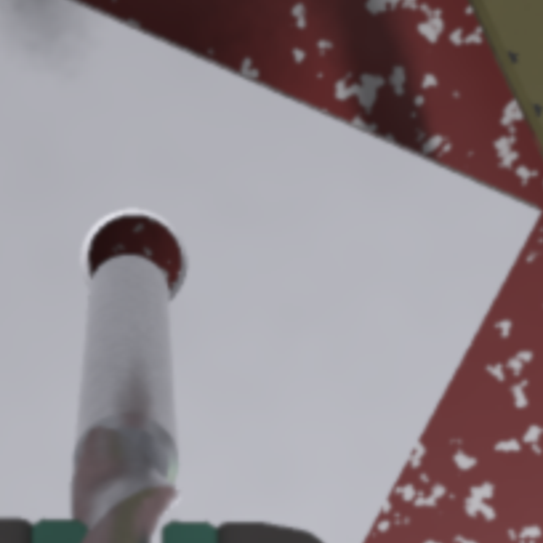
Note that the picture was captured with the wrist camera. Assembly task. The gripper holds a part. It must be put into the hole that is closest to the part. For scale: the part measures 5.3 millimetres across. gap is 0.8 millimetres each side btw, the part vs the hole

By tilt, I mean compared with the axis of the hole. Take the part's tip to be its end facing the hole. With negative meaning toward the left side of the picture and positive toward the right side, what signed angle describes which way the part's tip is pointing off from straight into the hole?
-4°
